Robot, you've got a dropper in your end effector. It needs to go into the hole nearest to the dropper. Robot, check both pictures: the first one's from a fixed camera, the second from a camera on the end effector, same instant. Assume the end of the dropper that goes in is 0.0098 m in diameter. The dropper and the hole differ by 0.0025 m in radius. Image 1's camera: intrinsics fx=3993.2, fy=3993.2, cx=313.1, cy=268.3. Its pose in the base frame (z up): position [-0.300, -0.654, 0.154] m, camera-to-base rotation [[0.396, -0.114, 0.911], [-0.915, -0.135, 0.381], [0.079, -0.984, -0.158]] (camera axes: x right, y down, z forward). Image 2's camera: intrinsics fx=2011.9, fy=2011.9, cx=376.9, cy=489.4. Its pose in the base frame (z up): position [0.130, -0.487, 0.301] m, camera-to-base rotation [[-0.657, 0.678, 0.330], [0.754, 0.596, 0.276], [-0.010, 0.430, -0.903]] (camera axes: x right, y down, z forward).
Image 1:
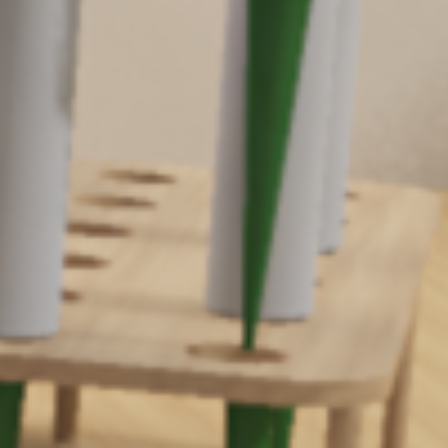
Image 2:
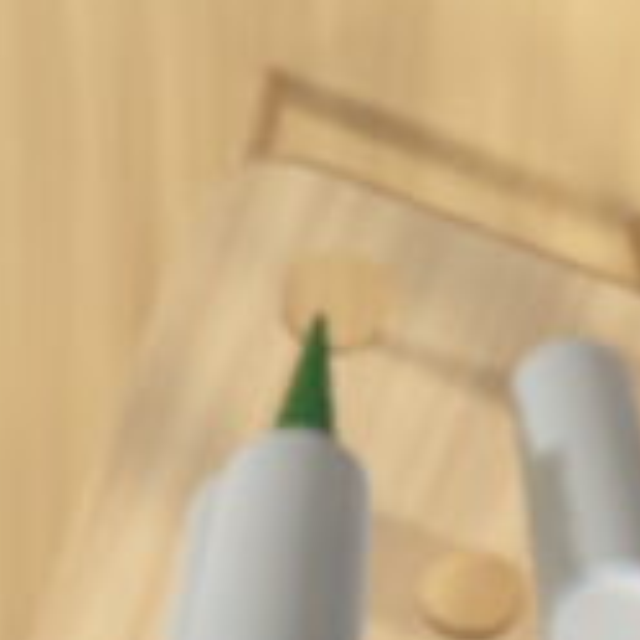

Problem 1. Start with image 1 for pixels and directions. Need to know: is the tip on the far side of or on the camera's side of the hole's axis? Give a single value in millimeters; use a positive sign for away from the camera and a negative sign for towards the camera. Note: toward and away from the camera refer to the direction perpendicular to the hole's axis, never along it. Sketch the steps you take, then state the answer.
Image 1: tip at (247, 349), hole at (236, 353)
Image 2: tip at (319, 320), hole at (336, 303)
Let g be the gap along the axis, d the offset away from image 1's camera, and s the offset to the right in image 1
s ≈ 1.5 mm
In image 1 it looks 0.7 mm out along the axis: 0.98 g + 0.18 d = 0.7
In image 2 it looks 2.3 mm out along the axis: 0.35 g + 0.92 d - 0.2 s = 2.3
Solving: g = 0.2 mm, d = 2.7 mm
Final answer: 2.7

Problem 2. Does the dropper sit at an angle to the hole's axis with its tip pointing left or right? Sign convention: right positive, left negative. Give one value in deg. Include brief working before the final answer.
Tip at (247, 349)
30 mm back along its center line: (266, 138)
If it were straight, that would be at (264, 138)
The difference has a component of 2.7 px right
At about 7.17 px/mm, that's 2.7 / 7.17 = 0.4 mm
Its rear end leans asin(0.4 / 30) = 1° that way, so its tip points left
Final answer: -1
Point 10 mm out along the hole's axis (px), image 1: (242, 283)
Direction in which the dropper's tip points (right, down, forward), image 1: [-0.09, 0.98, 0.16]
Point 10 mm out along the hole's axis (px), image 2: (334, 331)
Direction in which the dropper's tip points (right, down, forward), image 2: [0.02, -0.43, 0.90]
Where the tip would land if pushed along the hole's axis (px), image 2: (319, 319)
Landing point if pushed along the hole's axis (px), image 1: (247, 350)

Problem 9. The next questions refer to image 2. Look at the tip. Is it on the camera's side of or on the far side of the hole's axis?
Far side

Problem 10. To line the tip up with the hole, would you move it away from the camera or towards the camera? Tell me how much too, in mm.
Towards, 2.4 mm
